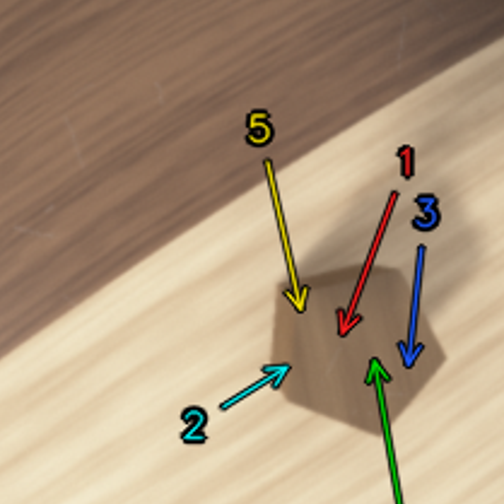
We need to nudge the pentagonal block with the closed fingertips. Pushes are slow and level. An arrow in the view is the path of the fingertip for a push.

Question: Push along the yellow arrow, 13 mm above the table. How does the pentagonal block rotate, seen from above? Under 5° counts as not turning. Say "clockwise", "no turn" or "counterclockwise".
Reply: counterclockwise
